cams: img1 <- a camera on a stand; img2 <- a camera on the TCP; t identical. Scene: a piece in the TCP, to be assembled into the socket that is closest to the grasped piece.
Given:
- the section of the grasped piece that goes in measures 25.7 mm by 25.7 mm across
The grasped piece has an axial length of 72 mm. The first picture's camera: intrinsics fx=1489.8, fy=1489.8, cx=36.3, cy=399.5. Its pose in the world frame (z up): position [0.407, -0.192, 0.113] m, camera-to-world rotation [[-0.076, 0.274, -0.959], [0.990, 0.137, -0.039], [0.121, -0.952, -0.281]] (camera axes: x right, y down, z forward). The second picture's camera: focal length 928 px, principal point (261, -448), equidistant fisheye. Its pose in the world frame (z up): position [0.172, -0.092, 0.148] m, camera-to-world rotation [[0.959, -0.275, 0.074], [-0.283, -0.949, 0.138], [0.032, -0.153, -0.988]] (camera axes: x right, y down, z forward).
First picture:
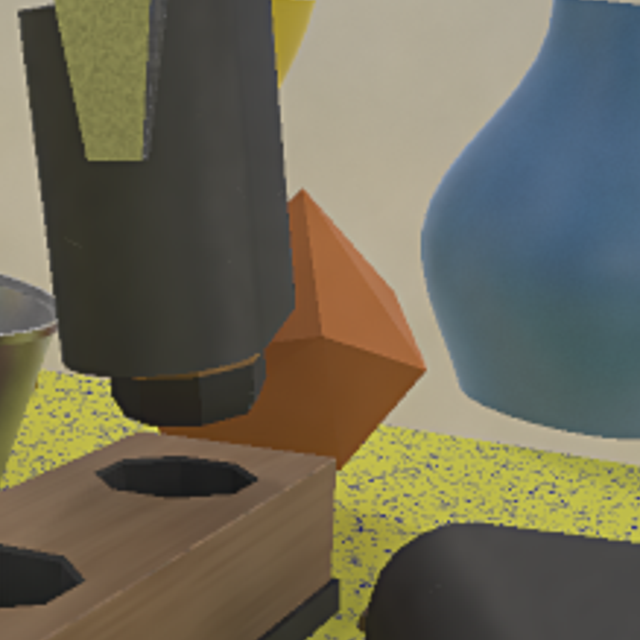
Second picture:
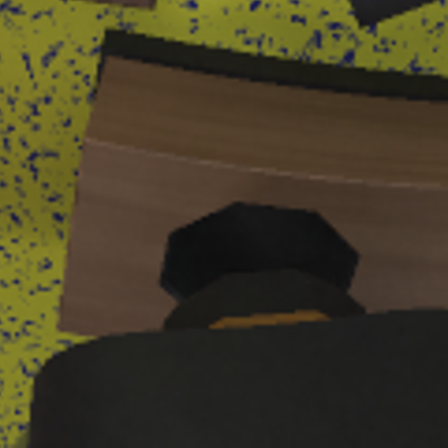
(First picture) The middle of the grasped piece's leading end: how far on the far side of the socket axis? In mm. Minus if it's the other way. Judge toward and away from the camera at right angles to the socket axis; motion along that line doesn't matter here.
-1.0
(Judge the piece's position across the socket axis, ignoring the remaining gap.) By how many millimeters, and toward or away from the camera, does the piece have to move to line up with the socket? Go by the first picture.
1.0 mm away from the camera.
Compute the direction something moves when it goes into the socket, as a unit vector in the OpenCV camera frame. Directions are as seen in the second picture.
[-0.01, 0.02, 1.00]
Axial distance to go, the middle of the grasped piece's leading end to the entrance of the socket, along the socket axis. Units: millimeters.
13.0 mm
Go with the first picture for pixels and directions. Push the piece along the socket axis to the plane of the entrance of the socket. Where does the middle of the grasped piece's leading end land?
(189, 477)
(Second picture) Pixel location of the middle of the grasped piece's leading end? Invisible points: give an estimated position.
(261, 320)
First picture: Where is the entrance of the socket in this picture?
(176, 476)
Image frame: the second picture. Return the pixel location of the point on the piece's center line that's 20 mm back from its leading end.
(279, 435)
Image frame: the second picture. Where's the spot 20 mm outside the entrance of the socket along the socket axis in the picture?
(259, 367)
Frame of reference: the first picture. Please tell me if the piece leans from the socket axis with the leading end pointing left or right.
Right
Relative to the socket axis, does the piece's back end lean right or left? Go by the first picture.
Left
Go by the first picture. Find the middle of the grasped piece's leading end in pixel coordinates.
(191, 407)
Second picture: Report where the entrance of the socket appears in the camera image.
(258, 272)
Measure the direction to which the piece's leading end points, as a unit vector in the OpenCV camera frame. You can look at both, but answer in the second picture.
[-0.10, -0.08, 0.99]
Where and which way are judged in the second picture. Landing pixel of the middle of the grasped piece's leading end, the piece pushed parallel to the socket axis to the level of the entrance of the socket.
(260, 260)
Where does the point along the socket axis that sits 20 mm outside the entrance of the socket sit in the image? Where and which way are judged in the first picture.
(178, 367)
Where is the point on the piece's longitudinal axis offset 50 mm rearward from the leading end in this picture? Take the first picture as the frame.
(162, 125)
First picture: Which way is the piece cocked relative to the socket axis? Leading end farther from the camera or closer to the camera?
Farther
